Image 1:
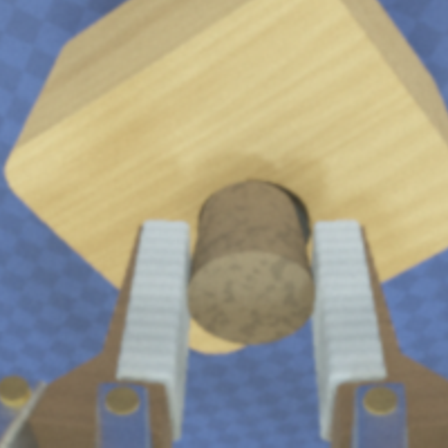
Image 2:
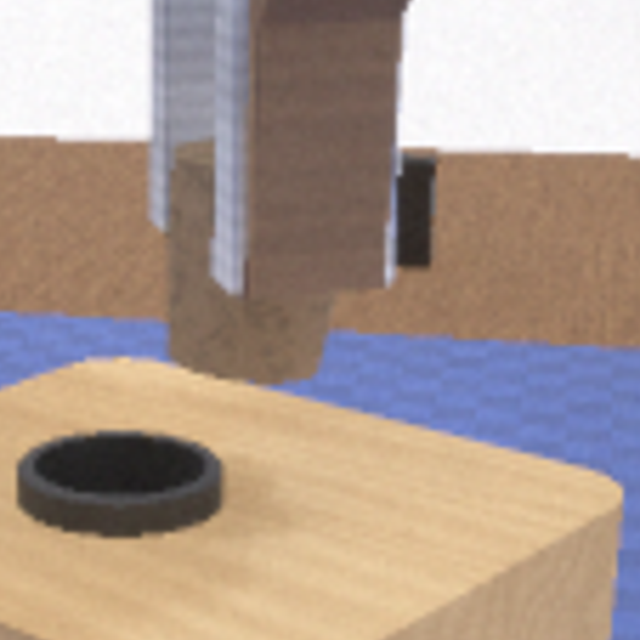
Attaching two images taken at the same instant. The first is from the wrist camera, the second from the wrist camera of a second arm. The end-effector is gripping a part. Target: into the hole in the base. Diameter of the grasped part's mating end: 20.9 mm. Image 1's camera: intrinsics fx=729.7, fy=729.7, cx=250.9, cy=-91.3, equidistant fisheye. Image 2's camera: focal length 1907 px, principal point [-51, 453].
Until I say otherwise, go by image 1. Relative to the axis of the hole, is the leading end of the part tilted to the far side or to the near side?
far side
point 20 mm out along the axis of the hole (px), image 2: [119, 305]
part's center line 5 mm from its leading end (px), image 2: [247, 320]
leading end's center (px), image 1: [249, 219]
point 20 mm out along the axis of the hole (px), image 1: [254, 300]
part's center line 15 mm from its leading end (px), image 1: [250, 266]
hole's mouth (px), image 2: [119, 464]
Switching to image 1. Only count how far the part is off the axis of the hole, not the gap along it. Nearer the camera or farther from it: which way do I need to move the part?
Farther from it.
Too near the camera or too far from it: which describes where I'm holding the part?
Too near the camera.
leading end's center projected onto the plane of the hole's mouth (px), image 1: [249, 182]
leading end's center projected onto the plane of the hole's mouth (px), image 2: [240, 451]
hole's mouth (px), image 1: [254, 235]
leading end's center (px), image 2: [242, 359]
